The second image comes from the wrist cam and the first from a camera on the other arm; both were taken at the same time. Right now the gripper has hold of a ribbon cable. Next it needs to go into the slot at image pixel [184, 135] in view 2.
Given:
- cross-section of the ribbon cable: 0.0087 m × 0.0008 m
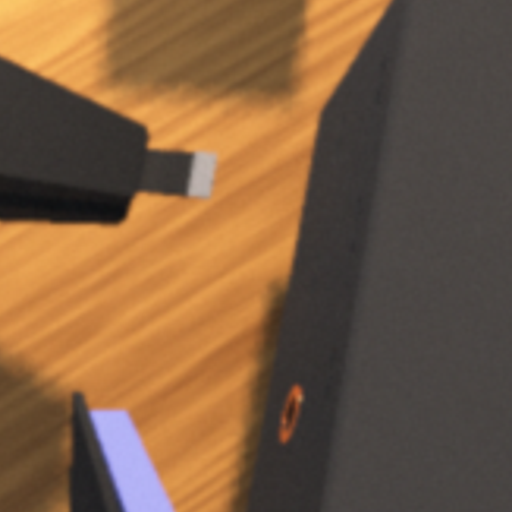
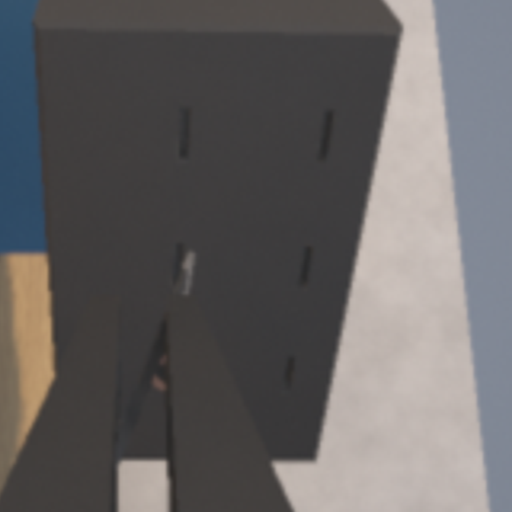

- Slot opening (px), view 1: (339, 141)
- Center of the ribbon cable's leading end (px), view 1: (213, 176)
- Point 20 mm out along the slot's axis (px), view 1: (233, 116)
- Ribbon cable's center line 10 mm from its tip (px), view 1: (159, 171)
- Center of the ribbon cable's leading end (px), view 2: (188, 274)
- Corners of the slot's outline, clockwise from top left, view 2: (181, 109), (189, 109), (187, 159), (179, 159)
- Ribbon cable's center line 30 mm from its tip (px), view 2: (130, 415)
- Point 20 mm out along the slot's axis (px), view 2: (189, 197)
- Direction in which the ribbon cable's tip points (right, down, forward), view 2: [0.29, -0.57, 0.77]
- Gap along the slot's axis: 2.14 cm
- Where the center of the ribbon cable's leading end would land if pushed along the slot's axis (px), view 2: (183, 201)
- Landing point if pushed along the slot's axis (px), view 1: (328, 203)
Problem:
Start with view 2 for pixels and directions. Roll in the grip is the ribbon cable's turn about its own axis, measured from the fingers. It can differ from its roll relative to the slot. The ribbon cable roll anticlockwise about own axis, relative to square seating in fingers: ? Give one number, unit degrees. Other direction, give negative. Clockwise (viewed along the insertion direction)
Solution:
-5
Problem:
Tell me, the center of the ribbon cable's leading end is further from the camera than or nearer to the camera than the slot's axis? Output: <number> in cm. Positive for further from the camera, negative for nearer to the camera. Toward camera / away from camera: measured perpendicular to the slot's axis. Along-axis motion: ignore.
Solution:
1.29
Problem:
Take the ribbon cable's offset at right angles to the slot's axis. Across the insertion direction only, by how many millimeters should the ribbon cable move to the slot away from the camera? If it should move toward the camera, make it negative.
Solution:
-12.9 mm
